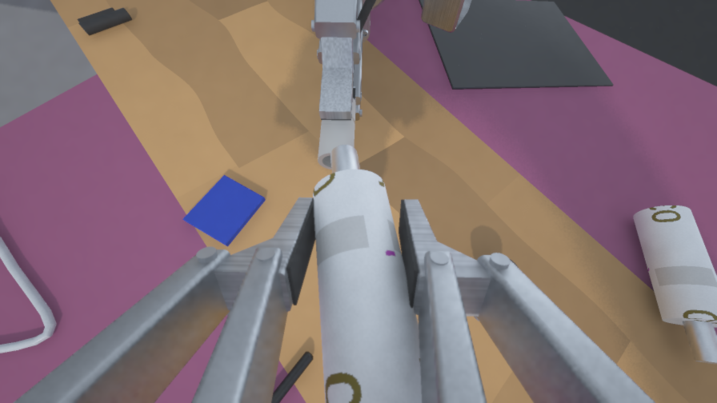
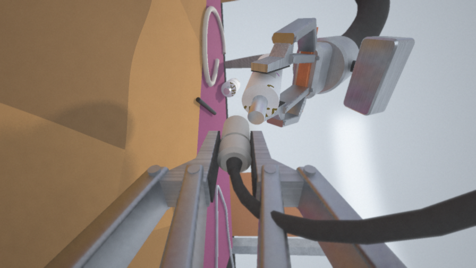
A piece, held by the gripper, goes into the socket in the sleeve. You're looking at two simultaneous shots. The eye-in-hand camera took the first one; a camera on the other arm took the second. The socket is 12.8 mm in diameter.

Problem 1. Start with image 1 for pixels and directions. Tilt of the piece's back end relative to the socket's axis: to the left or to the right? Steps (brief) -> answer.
Tip at (343,153)
50 mm back along its center line: (360,264)
If it were straight, that would be at (336,273)
The difference has a component of 21.3 px to the right
At about 2.87 px/mm, that's 21.3 / 2.87 = 7.4 mm
Its back end leans asin(7.4 / 50) = 9° that way, so its tip points to the left
So: Right
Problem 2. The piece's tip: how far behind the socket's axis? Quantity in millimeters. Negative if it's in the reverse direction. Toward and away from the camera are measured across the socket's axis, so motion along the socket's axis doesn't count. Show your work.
Image 1: tip at (343,153), socket at (335,162)
Image 2: tip at (255,118), socket at (236,127)
Let g be the gap along the axis, d the offset away from image 1's camera, and s the offset to the right in image 1
s ≈ 3.4 mm
In image 1 it looks -3.8 mm out along the axis: 0.88 g + 0.48 d - 0.01 s = -3.8
In image 2 it looks 12.6 mm across the axis (right is positive): -0.98 d - 0.19 s = 12.6
Solving: g = 3.1 mm, d = -13.5 mm
So: -13.5
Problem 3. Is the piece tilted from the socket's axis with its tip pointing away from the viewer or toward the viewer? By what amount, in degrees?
Away, 13°
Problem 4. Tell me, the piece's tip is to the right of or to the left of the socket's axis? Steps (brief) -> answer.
Tip at (343,153), socket at (335,162)
Gap along the axis ≈ 3.1 mm
Pushed straight in, it lands at (344,147)
Its miss has a component of 7.5 px to the right
Scale that way ≈ 2.2 px/mm
Offset = 7.5 / 2.2 = 3.4 mm
So: Right
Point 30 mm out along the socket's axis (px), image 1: (331,222)
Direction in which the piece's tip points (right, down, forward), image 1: [-0.15, -0.83, 0.54]
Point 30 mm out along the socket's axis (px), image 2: (237,109)
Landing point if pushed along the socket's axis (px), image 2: (256,120)
